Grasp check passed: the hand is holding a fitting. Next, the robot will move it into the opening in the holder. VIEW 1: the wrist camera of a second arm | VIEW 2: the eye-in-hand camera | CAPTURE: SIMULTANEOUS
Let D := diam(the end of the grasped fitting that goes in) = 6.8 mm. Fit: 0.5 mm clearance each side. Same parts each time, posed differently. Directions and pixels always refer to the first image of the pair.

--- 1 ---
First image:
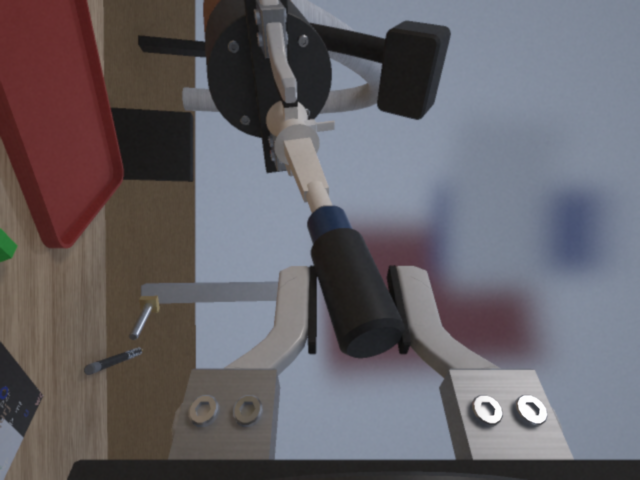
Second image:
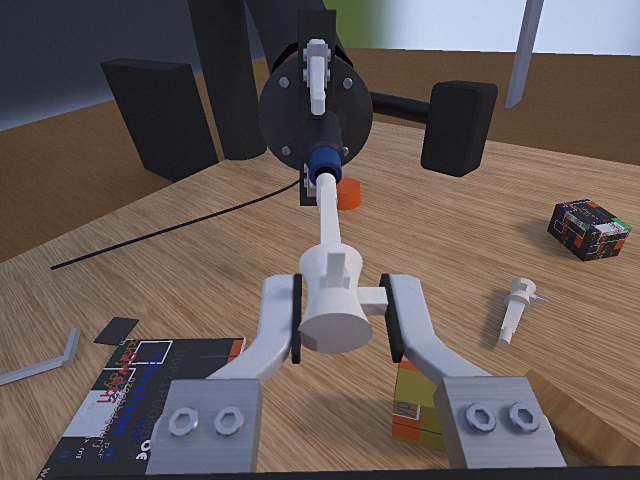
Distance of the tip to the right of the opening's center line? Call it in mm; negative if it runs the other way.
0.0
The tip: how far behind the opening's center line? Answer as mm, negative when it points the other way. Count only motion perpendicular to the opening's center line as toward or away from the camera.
0.0
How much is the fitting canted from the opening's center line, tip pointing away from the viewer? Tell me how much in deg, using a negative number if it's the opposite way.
0
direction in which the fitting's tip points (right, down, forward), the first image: [0.24, 0.69, -0.68]

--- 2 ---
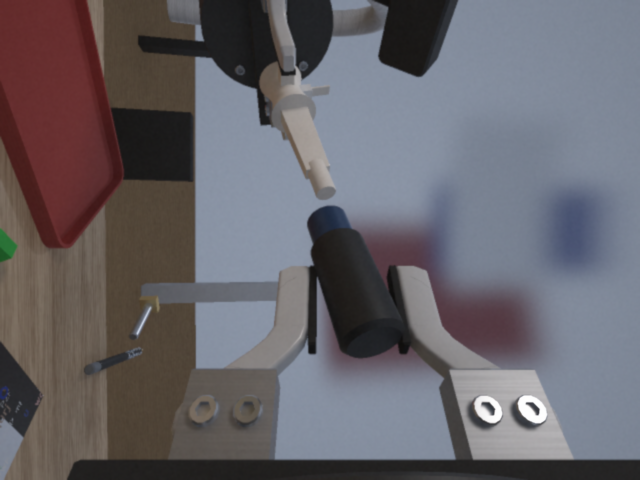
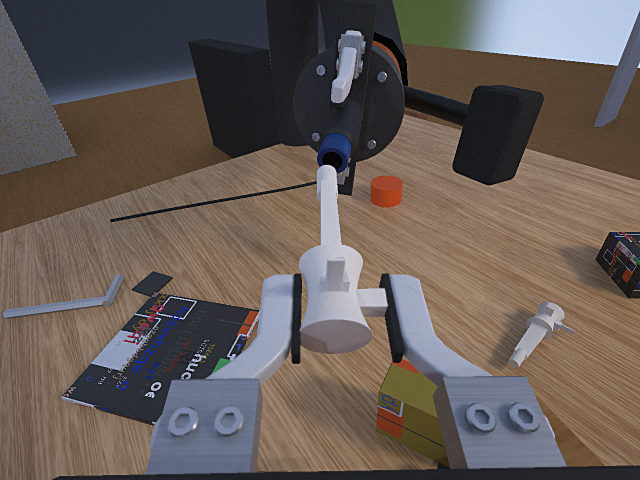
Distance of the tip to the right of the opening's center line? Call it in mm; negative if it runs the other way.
3.1
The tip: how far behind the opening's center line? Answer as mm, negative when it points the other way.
1.1
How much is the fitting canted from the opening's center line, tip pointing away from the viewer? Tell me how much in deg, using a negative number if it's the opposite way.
13
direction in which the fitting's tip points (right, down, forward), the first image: [0.29, 0.81, -0.51]

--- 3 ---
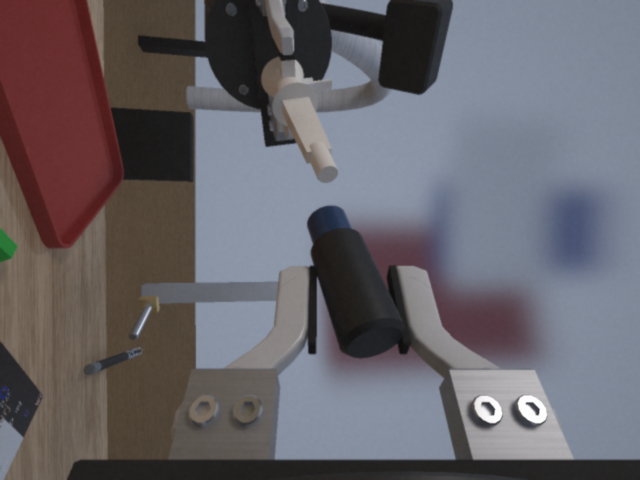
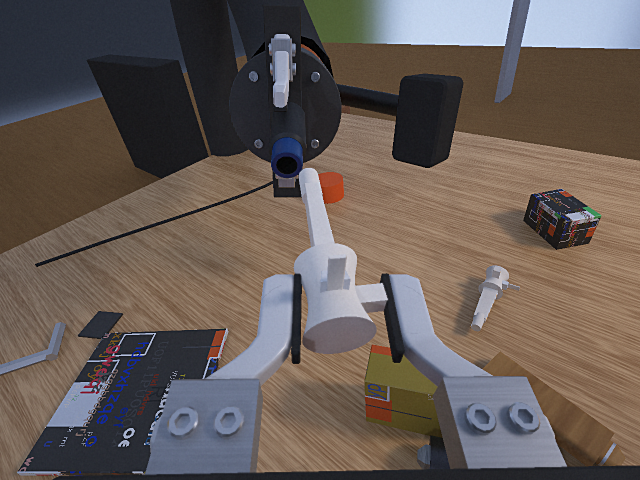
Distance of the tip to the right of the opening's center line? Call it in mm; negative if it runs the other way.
5.7
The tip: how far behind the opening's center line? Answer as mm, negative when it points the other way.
-6.3
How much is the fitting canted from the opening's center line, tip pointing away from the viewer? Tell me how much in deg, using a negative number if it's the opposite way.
6
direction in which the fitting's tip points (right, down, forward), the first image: [0.29, 0.75, -0.60]

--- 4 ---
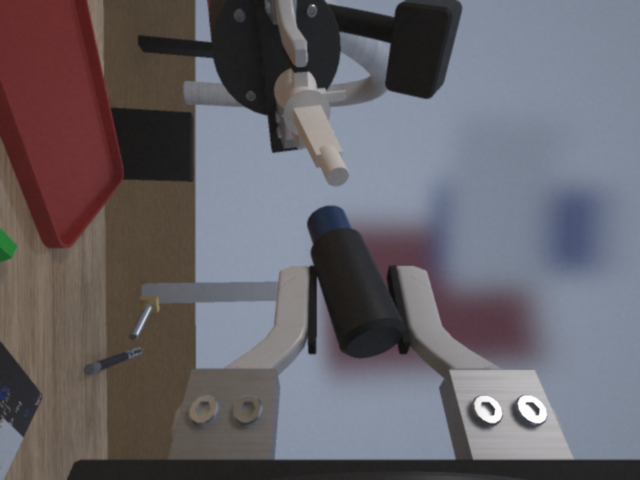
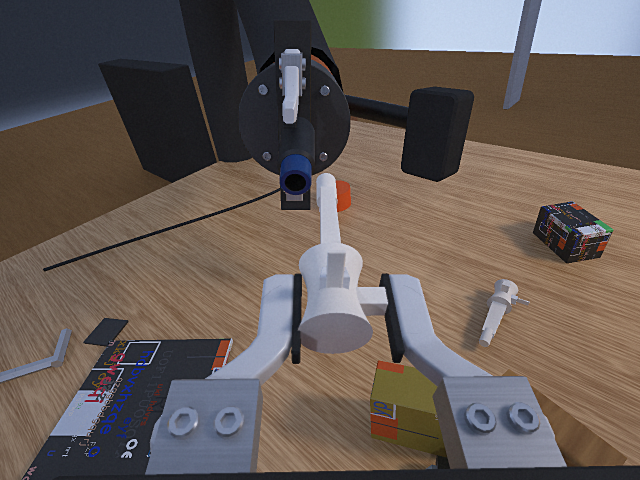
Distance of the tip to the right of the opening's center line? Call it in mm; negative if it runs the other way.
8.0
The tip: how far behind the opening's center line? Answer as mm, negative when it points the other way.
-8.8
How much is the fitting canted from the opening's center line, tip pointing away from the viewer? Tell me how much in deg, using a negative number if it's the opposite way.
0
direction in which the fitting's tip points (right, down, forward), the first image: [0.24, 0.69, -0.68]
